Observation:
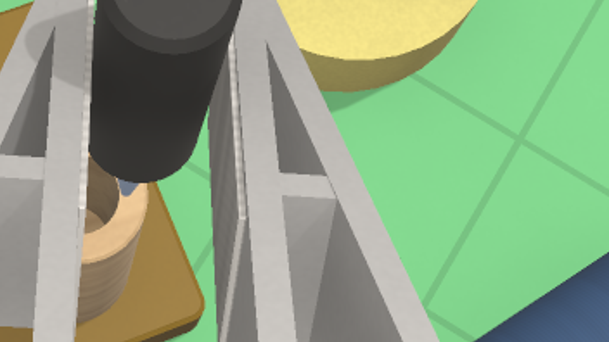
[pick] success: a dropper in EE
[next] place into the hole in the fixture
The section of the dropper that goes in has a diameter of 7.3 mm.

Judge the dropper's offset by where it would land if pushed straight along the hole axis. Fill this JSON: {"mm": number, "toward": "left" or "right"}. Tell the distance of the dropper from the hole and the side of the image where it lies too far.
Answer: {"mm": 6, "toward": "right"}
